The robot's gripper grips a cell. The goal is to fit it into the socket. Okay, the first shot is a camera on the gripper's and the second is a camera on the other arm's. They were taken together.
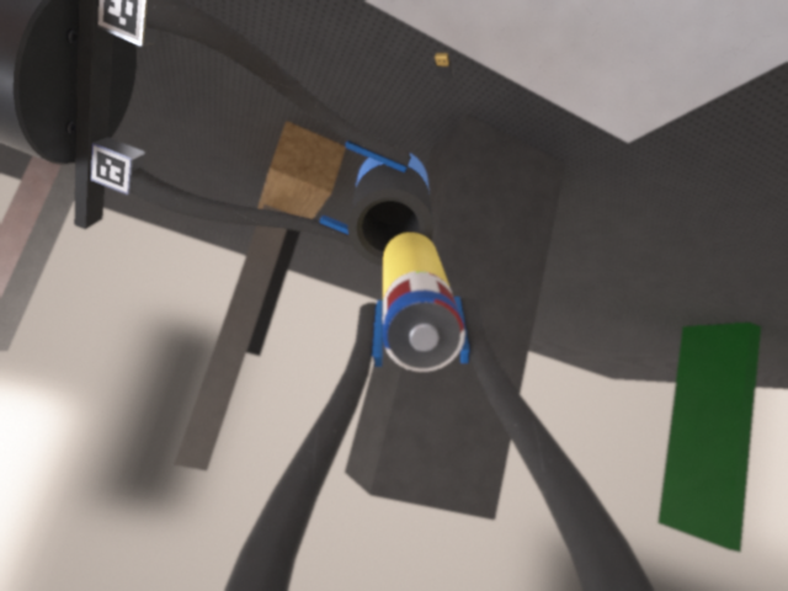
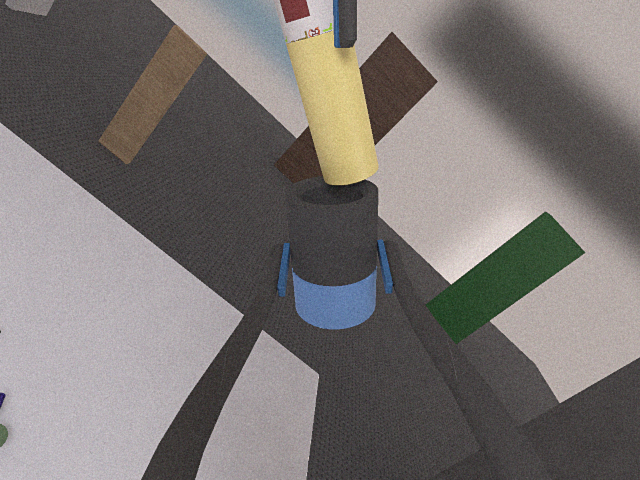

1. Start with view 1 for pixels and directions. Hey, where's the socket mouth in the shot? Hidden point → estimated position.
[390, 229]
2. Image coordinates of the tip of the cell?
[410, 258]
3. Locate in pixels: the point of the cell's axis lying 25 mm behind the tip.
[414, 279]
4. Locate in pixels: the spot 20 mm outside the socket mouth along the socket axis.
[389, 254]
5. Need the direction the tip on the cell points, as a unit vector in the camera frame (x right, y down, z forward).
[-0.02, -0.36, 0.93]
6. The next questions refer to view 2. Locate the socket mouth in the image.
[331, 190]
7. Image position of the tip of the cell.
[351, 173]
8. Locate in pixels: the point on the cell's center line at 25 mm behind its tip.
[335, 107]
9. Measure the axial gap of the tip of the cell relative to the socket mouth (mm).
2.2
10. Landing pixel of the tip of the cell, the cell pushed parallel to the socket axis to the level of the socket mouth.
[351, 179]
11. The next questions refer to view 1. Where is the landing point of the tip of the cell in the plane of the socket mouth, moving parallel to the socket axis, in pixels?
[410, 255]
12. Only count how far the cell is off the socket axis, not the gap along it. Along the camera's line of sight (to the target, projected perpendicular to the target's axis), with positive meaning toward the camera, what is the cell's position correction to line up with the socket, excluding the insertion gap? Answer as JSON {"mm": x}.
{"mm": 11.3}
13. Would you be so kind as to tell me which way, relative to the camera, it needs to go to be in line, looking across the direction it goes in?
Toward the camera
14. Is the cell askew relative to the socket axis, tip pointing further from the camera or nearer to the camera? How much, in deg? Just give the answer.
13 degrees further
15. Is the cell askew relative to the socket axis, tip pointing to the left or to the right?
left
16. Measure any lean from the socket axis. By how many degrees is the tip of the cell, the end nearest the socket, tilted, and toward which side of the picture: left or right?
2° to the left
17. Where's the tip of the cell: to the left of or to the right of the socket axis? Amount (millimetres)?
7.8 mm right
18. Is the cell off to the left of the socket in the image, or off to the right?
It's off to the right.
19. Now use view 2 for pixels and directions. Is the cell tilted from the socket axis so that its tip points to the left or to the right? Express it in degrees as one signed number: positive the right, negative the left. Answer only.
12
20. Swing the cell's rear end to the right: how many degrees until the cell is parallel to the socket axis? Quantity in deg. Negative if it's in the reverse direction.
12
